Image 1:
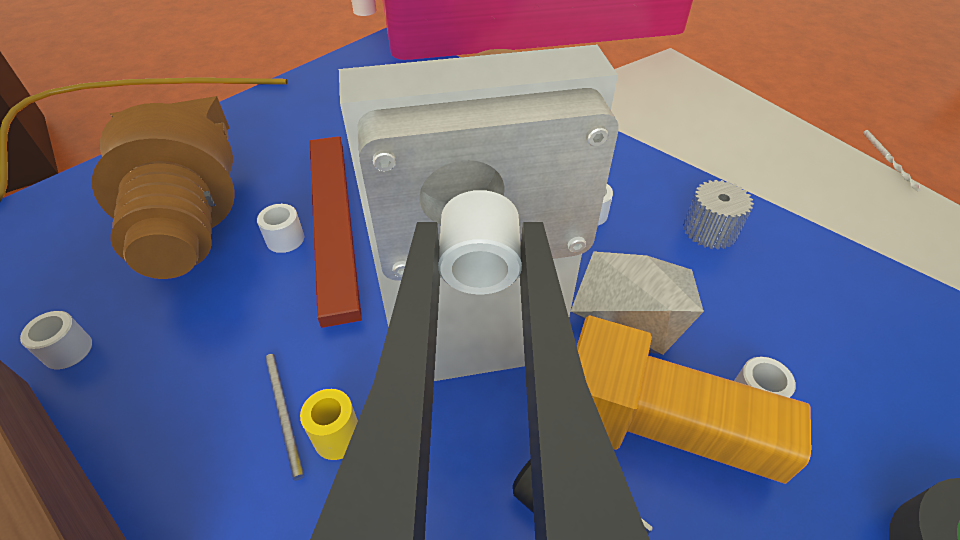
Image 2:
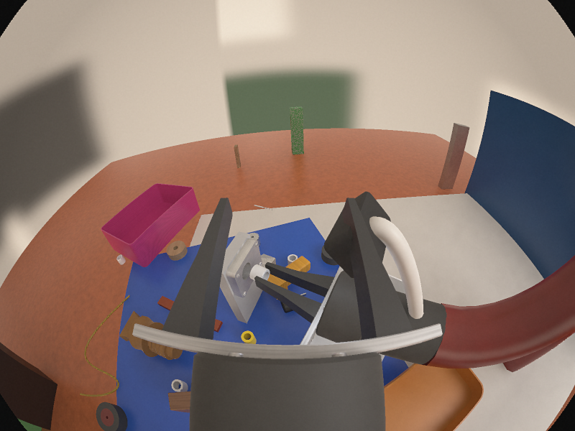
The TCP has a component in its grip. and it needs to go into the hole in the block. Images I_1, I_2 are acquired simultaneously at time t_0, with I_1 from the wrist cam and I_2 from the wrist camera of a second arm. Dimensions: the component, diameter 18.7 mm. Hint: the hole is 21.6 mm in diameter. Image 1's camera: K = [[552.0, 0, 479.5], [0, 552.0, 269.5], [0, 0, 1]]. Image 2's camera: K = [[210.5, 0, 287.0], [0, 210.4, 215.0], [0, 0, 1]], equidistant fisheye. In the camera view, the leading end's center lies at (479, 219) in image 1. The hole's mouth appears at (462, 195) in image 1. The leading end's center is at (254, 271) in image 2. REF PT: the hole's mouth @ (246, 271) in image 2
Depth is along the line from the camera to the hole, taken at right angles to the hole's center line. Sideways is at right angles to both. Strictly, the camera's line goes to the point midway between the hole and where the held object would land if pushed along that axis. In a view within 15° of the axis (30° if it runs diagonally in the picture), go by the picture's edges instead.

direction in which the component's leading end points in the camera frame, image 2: [-0.88, -0.27, 0.40]
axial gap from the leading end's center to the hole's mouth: 8.9 mm
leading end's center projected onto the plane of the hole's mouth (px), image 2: (247, 269)
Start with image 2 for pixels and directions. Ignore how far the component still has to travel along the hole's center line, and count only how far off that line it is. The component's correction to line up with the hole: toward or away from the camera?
Toward
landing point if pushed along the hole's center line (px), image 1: (473, 195)
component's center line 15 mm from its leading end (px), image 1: (479, 266)
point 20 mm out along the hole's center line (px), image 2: (262, 275)
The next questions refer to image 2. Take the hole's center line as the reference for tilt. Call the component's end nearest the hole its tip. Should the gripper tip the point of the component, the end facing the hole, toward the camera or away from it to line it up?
Toward the camera
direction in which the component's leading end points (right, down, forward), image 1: [0.00, -0.76, 0.65]
